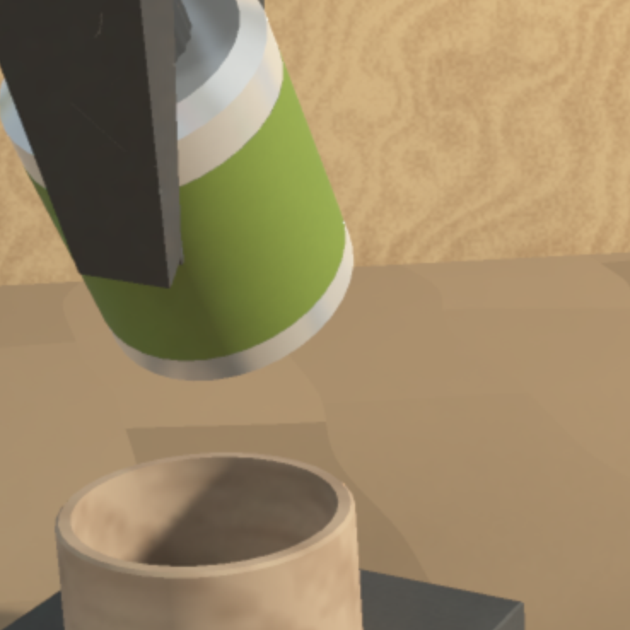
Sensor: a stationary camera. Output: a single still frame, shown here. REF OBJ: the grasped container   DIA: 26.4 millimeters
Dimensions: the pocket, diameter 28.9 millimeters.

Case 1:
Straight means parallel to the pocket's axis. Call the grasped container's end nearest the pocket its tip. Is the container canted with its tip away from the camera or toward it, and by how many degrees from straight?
Tip away from the camera, 29°
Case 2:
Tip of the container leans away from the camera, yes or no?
Yes
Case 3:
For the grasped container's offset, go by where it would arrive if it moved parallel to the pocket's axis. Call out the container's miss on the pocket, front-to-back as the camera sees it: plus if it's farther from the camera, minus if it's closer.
-1.7 mm
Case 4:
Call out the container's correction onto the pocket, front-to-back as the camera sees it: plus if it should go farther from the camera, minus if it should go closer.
+1.7 mm
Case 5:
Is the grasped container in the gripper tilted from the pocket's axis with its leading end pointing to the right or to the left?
right
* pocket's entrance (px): (204, 507)
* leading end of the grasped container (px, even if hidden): (234, 293)
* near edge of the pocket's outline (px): (206, 565)
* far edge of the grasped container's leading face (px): (214, 223)
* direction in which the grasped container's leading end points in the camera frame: [0.32, 0.70, 0.65]
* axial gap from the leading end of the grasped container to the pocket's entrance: 24.3 mm
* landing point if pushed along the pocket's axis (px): (250, 510)
